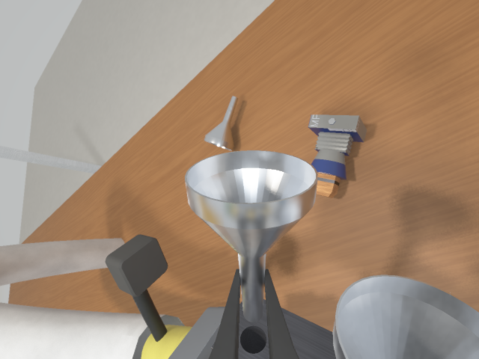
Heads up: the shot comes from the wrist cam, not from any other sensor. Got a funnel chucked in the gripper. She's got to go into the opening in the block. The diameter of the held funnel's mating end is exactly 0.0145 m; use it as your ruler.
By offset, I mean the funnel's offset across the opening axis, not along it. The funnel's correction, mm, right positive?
-1.1 mm
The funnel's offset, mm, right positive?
1.1 mm
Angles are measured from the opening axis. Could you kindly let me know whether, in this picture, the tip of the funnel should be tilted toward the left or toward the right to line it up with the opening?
The tip should be tilted toward the right.
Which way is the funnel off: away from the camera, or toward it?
away
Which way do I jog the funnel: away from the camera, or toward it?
toward
